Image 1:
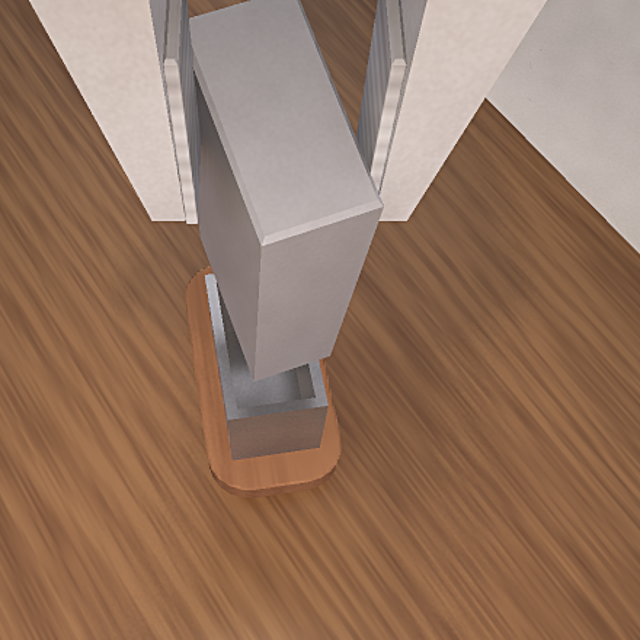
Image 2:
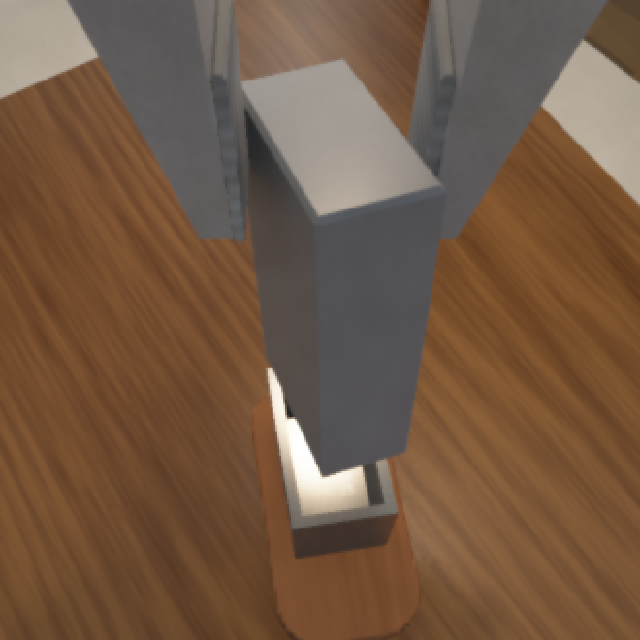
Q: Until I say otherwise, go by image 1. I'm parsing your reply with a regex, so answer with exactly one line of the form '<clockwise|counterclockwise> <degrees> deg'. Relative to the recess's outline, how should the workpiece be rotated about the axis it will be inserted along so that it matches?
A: clockwise 11 deg
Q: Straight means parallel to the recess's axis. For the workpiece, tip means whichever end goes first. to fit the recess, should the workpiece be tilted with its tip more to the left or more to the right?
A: right
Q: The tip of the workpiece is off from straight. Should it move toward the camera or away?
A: toward
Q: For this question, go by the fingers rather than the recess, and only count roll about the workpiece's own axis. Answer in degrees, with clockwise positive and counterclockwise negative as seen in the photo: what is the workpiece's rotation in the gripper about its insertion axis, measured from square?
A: -20°
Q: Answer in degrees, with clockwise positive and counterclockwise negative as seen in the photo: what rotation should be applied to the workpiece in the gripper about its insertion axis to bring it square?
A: +20°
